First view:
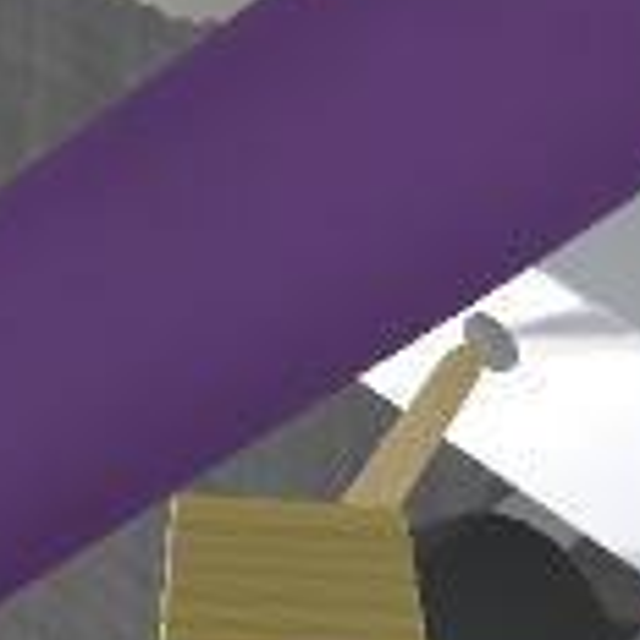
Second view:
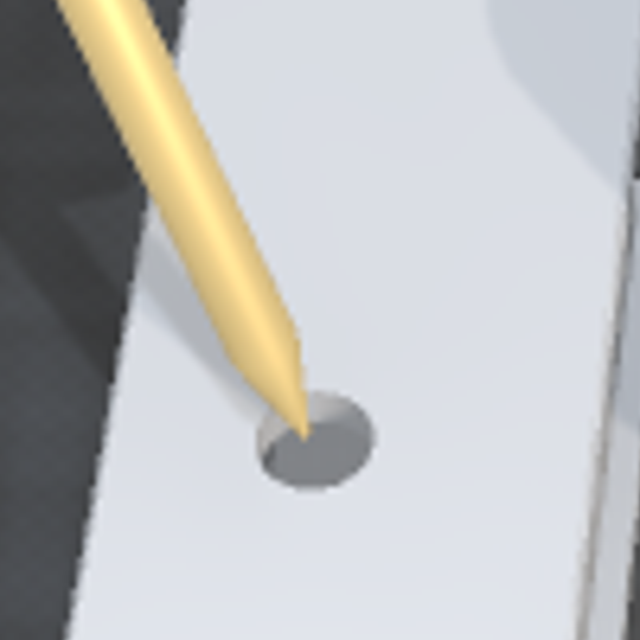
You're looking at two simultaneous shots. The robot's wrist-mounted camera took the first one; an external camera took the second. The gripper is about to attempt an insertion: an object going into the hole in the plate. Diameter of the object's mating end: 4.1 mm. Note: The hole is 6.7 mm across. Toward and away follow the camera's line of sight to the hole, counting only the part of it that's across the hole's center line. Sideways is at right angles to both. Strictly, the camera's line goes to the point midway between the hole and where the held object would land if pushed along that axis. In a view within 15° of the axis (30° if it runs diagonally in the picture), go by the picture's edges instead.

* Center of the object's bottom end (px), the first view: (476, 344)
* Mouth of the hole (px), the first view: (490, 342)
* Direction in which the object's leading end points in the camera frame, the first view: [0.31, -0.21, 0.93]
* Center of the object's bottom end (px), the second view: (305, 435)
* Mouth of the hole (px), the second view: (314, 440)
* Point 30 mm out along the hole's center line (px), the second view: (263, 100)
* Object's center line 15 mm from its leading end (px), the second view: (202, 217)
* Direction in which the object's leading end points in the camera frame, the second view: [0.32, 0.77, 0.55]
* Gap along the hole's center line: 0.14 cm
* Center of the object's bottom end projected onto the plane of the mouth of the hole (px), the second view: (307, 449)
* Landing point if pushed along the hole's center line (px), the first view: (485, 337)

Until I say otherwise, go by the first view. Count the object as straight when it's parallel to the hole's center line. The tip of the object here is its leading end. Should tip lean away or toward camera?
toward

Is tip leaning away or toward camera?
away
